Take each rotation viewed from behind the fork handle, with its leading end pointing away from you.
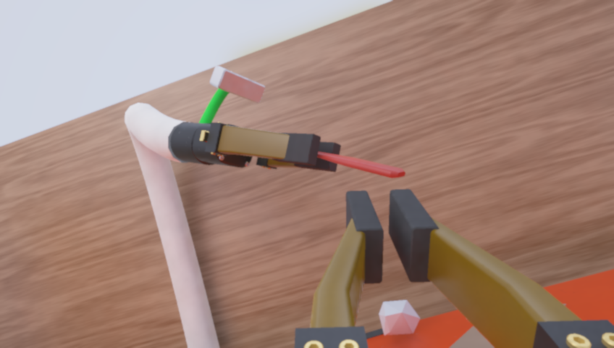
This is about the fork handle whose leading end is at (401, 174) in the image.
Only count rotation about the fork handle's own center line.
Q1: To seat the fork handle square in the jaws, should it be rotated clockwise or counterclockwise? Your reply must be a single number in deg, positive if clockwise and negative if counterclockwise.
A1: -19

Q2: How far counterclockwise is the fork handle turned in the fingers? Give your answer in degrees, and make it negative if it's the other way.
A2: -19

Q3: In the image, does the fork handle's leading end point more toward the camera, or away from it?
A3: toward
